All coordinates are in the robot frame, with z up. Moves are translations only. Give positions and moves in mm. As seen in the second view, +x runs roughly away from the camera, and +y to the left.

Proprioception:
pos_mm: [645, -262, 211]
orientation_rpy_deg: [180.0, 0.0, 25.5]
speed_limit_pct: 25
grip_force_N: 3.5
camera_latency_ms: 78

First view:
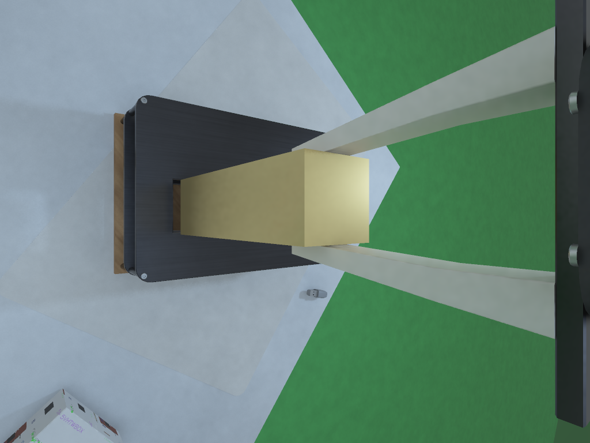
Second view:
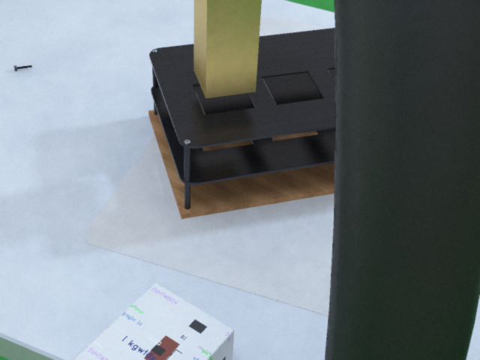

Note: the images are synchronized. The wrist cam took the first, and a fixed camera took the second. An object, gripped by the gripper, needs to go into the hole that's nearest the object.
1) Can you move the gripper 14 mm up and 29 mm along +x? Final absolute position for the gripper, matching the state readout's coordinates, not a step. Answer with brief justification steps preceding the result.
Now at [645, -262, 211]
Move by [29, 0, 14]
x: 645 + 29 = 674
y: -262 + 0 = -262
z: 211 + 14 = 225
Final answer: [674, -262, 225]
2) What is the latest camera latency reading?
78 ms
